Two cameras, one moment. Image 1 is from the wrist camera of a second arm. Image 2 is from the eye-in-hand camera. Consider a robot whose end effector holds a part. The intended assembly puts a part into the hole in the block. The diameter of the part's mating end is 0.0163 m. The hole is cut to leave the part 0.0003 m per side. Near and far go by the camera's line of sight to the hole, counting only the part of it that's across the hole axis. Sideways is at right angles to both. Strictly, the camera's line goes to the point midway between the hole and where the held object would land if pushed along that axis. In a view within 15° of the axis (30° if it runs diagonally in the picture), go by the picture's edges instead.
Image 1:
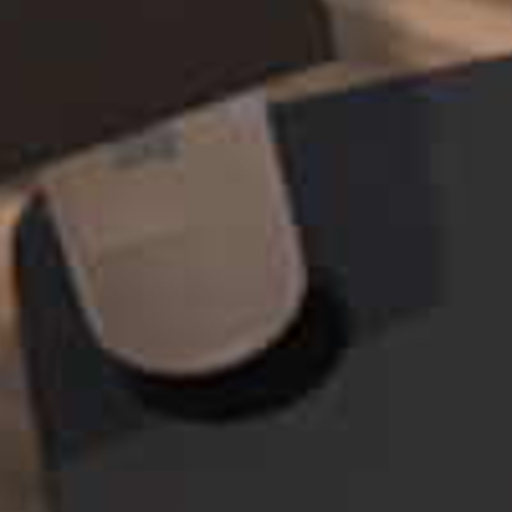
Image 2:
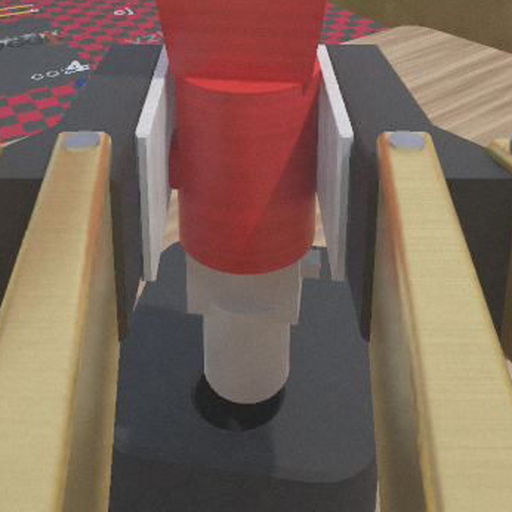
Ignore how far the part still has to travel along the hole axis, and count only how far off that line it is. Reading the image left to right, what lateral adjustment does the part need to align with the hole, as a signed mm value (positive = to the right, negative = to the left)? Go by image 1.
+1.9 mm
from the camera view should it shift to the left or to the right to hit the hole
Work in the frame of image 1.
to the right
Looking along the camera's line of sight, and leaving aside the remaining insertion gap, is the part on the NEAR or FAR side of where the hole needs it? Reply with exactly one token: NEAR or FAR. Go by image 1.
NEAR
